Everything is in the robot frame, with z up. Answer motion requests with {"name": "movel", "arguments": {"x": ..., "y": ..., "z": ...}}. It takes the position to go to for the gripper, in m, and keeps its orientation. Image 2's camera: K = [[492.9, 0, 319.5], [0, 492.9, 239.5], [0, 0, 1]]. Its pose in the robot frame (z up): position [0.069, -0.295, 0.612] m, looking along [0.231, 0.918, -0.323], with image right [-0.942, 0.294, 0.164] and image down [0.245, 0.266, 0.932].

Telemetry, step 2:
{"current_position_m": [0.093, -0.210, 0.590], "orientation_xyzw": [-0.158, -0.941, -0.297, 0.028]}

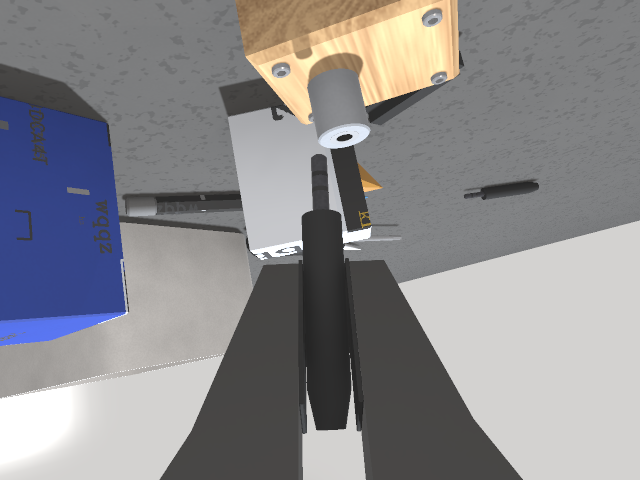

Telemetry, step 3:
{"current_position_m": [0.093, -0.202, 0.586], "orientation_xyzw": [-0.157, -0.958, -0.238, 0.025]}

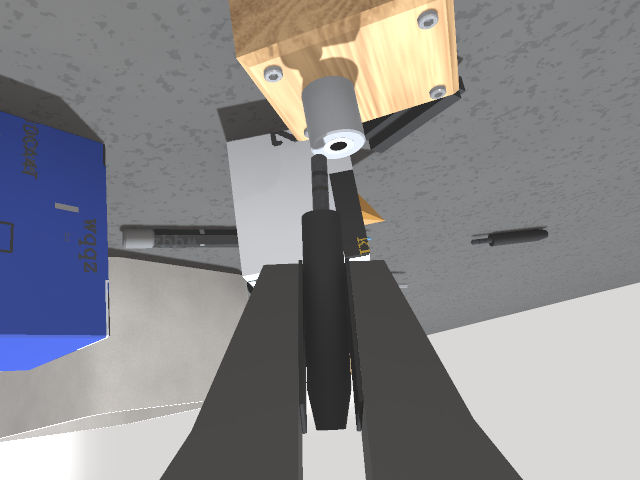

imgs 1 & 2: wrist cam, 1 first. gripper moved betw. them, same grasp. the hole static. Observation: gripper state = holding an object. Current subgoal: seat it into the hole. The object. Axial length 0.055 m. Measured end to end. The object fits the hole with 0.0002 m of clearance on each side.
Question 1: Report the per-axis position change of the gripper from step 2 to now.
[0.000, 0.008, -0.004]
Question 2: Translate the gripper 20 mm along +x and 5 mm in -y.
{"name": "movel", "arguments": {"x": 0.113, "y": -0.207, "z": 0.586}}
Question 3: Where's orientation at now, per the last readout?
[-0.157, -0.958, -0.238, 0.025]
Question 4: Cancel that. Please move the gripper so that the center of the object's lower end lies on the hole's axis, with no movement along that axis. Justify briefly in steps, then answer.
Now at [0.093, -0.202, 0.586]
Move by [-0.004, 0.002, 0.000]
x: 0.093 - 0.004 = 0.089
y: -0.202 + 0.002 = -0.200
z: 0.586 + 0.000 = 0.586
Answer: {"name": "movel", "arguments": {"x": 0.089, "y": -0.200, "z": 0.586}}
